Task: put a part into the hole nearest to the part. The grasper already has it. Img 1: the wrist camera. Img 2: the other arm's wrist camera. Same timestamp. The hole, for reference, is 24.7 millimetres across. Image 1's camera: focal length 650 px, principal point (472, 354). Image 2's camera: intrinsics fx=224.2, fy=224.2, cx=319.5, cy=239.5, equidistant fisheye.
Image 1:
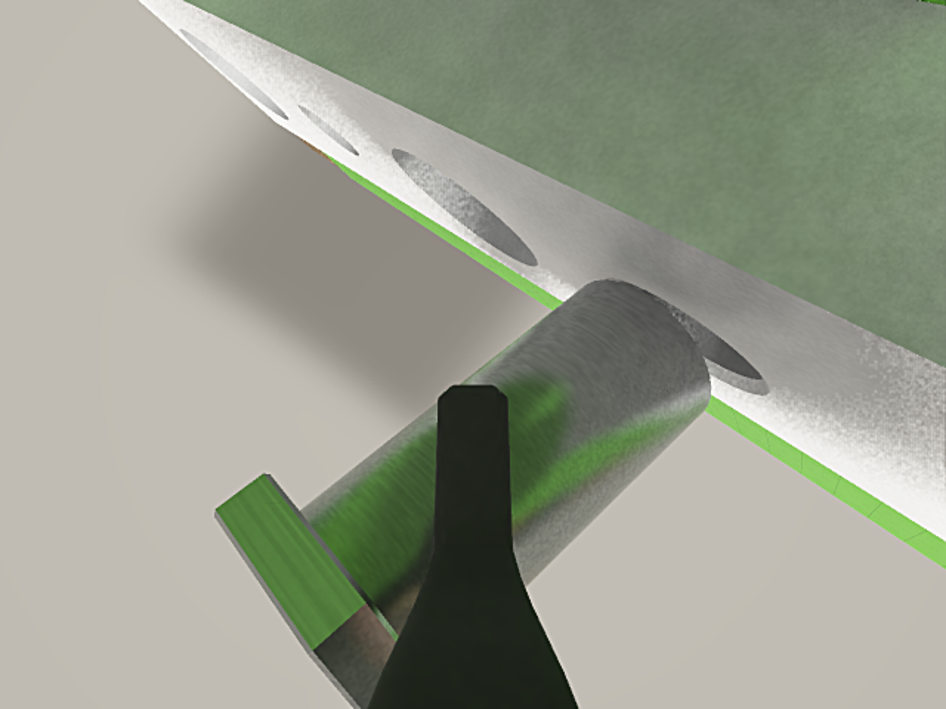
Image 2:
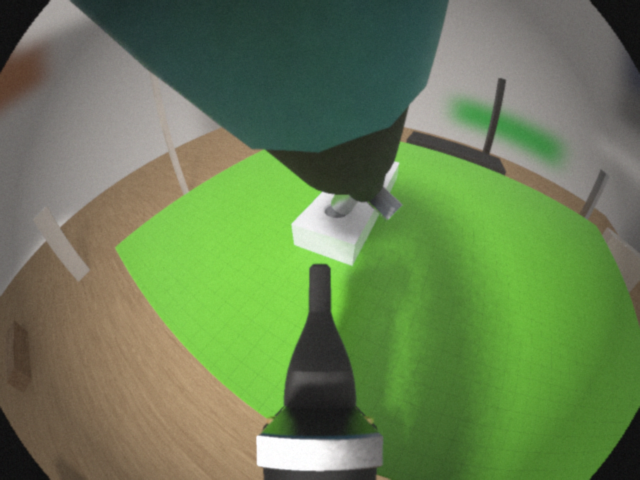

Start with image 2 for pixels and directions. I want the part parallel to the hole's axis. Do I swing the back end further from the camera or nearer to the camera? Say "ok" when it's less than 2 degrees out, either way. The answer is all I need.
further
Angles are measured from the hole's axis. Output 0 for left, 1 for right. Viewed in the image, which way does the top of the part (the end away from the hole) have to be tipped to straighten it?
0
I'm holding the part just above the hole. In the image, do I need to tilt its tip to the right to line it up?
Yes
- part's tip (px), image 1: (636, 352)
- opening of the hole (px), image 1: (681, 337)
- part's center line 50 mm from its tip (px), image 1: (354, 601)
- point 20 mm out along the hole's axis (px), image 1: (598, 445)
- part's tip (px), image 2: (341, 205)
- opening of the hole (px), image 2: (336, 210)
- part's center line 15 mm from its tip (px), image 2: (347, 196)
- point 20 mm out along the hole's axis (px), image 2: (336, 194)
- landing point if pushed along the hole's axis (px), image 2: (341, 210)
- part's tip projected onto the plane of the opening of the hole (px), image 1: (662, 318)
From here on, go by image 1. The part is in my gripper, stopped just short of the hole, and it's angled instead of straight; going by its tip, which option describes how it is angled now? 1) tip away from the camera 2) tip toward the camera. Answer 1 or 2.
1
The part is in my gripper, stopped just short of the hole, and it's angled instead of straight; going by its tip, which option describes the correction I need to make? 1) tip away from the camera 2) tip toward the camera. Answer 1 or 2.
2
